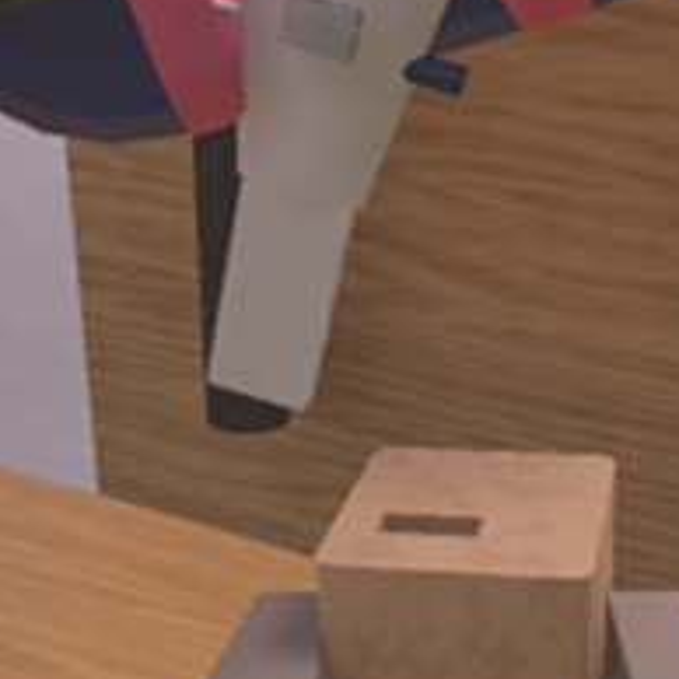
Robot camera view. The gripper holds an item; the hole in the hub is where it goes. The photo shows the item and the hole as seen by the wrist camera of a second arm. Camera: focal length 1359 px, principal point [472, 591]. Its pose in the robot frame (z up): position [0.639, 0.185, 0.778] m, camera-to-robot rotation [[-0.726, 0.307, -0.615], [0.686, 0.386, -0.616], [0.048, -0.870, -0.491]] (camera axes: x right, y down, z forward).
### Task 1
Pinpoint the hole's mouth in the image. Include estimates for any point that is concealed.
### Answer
[430, 524]
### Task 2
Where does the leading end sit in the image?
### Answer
[260, 390]
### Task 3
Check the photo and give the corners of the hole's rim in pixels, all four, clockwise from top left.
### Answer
[384, 512], [485, 517], [477, 537], [374, 532]
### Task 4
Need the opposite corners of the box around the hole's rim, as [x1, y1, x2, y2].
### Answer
[374, 512, 485, 537]
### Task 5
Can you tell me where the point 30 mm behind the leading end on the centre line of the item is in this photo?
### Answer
[332, 29]
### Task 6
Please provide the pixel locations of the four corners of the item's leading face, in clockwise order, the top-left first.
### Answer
[219, 370], [310, 398], [301, 411], [209, 382]
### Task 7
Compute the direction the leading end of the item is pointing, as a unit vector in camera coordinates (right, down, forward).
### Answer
[-0.26, 0.82, 0.52]
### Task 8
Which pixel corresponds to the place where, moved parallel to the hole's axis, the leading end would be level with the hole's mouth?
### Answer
[277, 550]
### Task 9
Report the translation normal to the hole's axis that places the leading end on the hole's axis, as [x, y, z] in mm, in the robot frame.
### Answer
[-13.1, 6.1, 1.0]
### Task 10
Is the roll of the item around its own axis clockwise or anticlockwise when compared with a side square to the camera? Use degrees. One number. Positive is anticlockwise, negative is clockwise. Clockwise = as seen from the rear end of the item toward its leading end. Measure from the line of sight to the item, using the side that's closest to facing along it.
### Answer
-11
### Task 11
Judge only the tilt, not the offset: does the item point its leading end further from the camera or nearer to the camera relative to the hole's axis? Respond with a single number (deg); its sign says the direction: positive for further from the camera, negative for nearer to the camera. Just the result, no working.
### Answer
6
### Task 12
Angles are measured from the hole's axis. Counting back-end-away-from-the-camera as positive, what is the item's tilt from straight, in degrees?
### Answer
-6 degrees
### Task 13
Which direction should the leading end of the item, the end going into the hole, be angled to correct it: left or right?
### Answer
right
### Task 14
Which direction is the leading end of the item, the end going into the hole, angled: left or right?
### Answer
left
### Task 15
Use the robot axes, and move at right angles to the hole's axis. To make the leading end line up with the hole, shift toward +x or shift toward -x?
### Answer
-x
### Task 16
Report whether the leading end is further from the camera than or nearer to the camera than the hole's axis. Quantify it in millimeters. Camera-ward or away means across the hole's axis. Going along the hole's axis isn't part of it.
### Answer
Nearer, 3 mm
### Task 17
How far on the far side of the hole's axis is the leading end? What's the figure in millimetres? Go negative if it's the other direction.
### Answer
-3
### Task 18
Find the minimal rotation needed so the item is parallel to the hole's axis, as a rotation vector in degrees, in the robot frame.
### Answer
[14, 10, 0]
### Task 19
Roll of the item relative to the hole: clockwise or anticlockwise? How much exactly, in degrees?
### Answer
Anticlockwise, 2 degrees
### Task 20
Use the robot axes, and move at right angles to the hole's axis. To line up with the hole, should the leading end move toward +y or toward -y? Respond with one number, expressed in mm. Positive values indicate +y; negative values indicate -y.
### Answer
6
